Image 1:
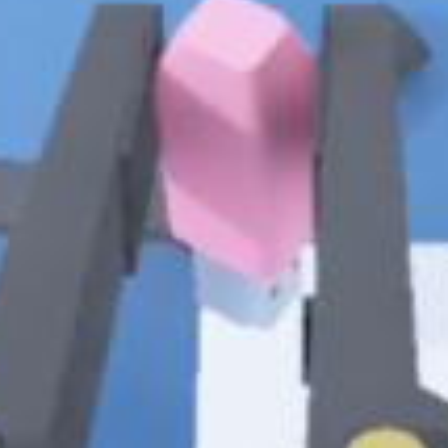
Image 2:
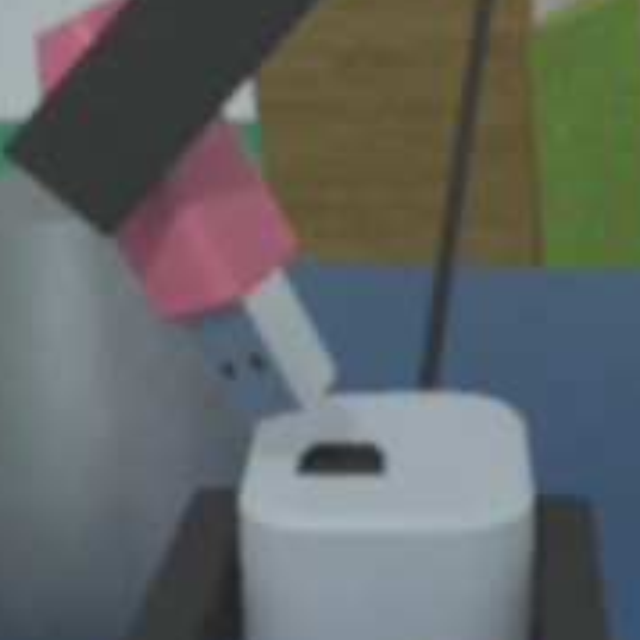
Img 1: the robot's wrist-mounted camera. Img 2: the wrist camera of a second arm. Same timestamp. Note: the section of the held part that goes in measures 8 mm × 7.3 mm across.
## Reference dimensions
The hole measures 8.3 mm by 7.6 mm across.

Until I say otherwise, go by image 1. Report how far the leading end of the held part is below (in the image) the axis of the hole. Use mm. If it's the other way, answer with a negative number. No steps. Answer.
-3.8
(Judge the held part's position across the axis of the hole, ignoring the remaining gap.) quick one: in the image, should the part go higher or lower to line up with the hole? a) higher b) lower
b
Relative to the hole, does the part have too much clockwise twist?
Yes.
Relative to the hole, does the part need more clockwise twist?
No.
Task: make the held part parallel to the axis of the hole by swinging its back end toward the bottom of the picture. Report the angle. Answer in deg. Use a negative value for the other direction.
+26
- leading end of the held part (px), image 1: (255, 291)
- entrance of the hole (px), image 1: (340, 340)
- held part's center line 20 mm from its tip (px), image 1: (244, 168)
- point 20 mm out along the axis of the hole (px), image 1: (329, 324)
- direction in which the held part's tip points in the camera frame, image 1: [-0.01, 0.72, 0.70]
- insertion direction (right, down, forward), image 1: [0.02, 0.33, 0.94]
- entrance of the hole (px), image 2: (342, 458)
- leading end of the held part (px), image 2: (294, 399)
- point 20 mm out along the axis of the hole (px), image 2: (338, 262)
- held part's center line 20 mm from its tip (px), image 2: (188, 208)
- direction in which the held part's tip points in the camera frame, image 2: [0.44, 0.86, 0.26]
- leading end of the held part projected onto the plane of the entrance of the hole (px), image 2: (297, 491)
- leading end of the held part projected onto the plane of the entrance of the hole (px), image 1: (263, 300)
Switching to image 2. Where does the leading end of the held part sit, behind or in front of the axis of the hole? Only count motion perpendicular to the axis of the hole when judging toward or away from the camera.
in front
